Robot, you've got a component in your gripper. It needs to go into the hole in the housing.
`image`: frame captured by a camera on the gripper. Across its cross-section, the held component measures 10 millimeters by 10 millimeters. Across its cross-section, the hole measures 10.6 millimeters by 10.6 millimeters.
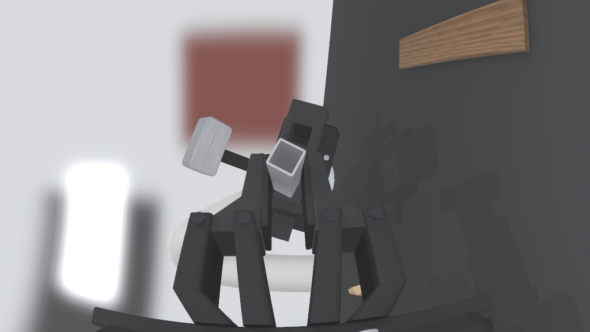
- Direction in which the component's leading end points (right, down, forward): [-0.02, 0.26, 0.97]
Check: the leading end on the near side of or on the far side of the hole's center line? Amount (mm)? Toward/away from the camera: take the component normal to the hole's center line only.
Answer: 27.6 mm to the near side
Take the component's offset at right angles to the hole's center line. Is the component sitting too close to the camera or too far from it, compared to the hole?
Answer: Too close
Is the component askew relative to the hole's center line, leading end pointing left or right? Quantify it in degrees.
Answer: 1 degree left
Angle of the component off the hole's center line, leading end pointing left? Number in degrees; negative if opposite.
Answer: 1
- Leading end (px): x=286, y=184
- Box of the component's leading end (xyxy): [273, 171, 300, 198]
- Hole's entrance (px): x=300, y=133
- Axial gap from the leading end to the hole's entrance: 0.8 mm
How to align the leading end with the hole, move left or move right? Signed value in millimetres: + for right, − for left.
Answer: 7.0
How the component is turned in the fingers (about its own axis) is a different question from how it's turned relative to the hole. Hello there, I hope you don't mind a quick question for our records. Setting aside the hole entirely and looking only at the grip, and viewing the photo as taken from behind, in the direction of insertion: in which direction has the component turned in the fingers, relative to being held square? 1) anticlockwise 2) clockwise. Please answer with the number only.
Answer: 2
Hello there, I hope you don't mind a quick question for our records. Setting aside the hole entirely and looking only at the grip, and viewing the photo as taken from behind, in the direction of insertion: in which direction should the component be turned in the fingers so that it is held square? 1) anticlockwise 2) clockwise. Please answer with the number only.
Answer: 1
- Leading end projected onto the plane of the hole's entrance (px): x=286, y=185
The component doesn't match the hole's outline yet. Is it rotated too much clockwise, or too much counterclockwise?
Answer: It's rotated too much clockwise.
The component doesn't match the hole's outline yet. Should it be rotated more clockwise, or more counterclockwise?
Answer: It should be rotated more counterclockwise.
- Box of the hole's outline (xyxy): [288, 121, 313, 145]
